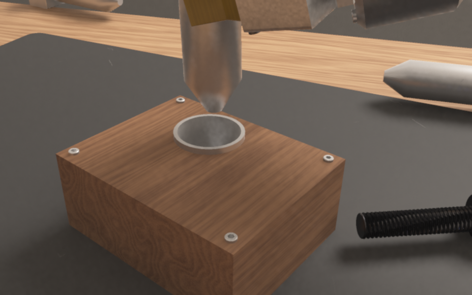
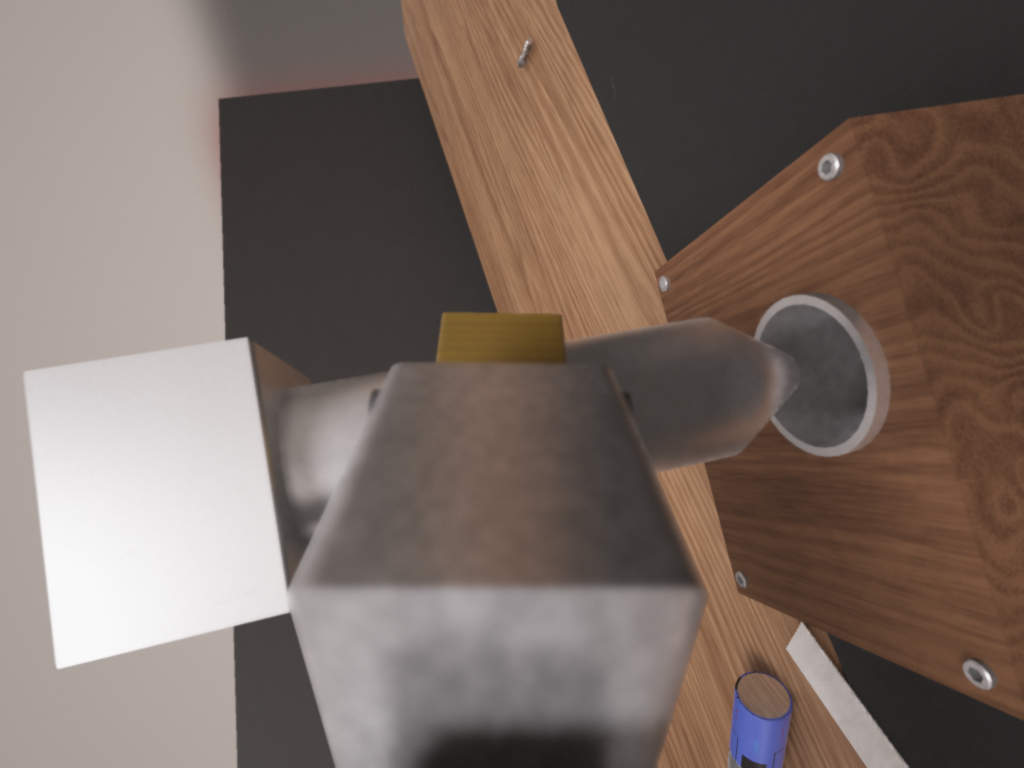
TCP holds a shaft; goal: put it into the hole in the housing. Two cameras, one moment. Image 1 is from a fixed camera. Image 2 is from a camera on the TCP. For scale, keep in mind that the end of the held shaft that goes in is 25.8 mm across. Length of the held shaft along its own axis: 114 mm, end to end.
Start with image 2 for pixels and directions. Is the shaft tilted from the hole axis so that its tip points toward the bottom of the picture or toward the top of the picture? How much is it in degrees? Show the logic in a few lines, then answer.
Tip at [785, 372]
50 mm back along its center line: [531, 423]
If it were straight, that would be at [533, 432]
The difference has a component of 9.7 px toward the top of the picture
At about 5.84 px/mm, that's 9.7 / 5.84 = 1.7 mm
Its back end leans asin(1.7 / 50) = 2° that way, so its tip points toward the bottom of the picture
Answer: Down, 2°
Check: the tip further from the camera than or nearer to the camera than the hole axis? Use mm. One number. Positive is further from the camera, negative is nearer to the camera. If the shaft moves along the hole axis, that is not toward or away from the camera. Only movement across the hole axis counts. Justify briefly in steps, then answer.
Image 2: tip at [785, 372], hole at [805, 376]
Image 1: tip at [214, 109], hole at [209, 130]
Let g be the gap along the axis, d the offset away from image 2's camera, and s the offset downward in image 2
s ≈ -1.6 mm
In image 2 it looks 3.0 mm out along the axis: 0.78 g + 0.63 d + 0.01 s = 3.0
In image 1 it looks 9.8 mm out along the axis: 0.87 g - 0.37 d - 0.32 s = 9.8
Solving: g = 8.3 mm, d = -5.5 mm
Answer: -5.5
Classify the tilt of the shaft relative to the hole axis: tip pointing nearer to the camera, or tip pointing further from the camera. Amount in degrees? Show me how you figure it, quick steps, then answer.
If it were straight, the shaft would be seen about 53° from end-on
It's seen about 53° from end-on
Its back end leans 53 - 53 = 0°
Answer: 0°
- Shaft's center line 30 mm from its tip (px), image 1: [211, 46]
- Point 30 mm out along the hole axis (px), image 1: [208, 69]
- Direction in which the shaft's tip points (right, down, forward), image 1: [0.01, 0.86, 0.50]
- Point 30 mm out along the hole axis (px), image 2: [670, 409]
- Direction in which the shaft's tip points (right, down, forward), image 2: [0.97, -0.18, 0.18]
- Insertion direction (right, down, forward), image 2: [0.96, -0.21, 0.19]
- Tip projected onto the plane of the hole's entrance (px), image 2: [823, 363]
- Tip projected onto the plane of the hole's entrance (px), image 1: [214, 125]
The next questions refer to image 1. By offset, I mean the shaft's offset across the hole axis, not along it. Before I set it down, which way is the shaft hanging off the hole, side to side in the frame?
Right
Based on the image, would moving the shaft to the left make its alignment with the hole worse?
No
